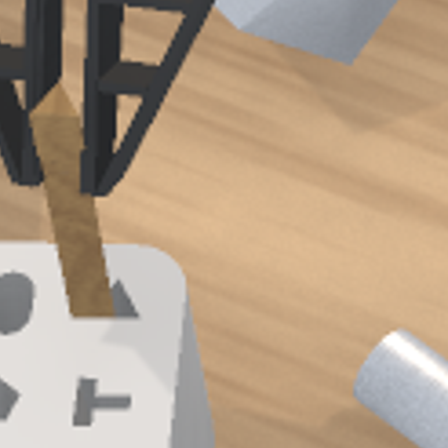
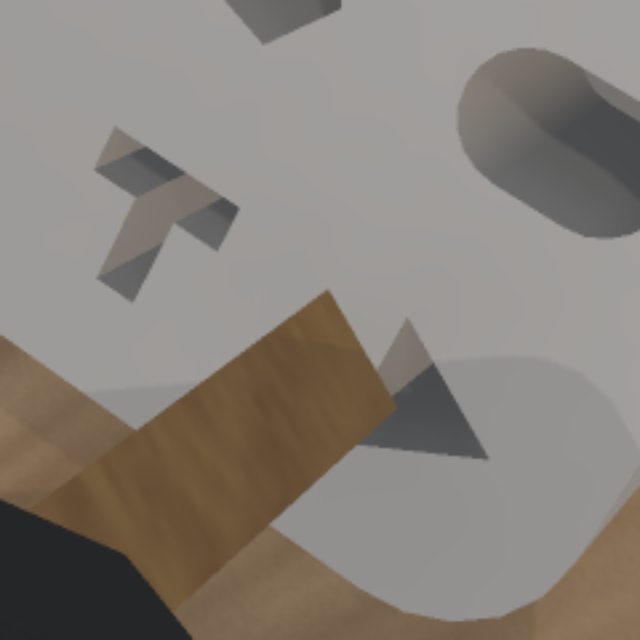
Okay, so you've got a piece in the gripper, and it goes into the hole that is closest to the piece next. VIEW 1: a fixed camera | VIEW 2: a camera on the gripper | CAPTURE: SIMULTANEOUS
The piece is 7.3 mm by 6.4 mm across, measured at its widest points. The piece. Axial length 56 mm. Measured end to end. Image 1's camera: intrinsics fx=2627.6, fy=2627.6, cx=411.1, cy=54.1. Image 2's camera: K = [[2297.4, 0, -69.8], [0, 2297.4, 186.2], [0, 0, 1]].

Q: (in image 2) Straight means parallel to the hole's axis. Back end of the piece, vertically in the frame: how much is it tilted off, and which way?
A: 2°, down
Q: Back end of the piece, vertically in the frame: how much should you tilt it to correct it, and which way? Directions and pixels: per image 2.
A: 2°, up
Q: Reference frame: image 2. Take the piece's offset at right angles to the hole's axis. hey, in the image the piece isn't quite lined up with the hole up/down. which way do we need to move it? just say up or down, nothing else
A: down
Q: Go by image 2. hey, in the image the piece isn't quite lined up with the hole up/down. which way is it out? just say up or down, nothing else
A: up
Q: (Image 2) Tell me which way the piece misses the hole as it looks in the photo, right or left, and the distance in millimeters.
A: Left, 3 millimeters
